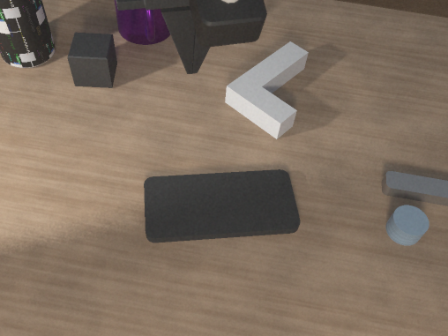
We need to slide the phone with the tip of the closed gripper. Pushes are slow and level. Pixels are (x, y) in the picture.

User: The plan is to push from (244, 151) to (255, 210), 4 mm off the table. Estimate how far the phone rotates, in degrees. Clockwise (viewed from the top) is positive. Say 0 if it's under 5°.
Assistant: 29
